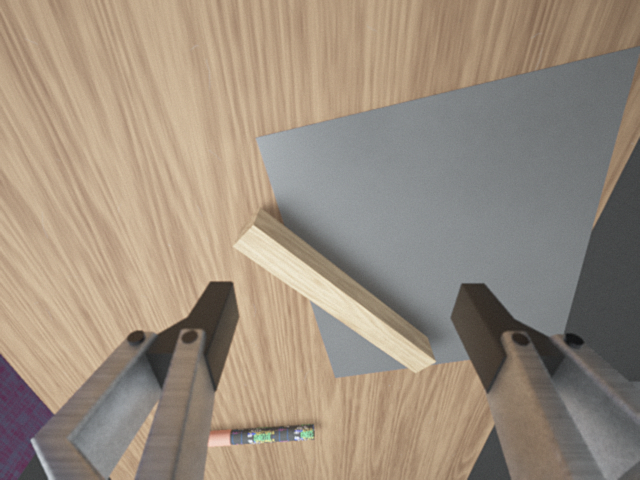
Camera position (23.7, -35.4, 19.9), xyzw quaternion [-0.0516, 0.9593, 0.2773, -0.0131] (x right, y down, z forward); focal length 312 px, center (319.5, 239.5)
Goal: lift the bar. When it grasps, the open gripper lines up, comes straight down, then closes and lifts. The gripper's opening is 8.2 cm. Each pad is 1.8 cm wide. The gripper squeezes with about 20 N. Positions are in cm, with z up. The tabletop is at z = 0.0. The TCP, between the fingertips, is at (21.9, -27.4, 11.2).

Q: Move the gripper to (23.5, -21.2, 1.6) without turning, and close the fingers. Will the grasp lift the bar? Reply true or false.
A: true
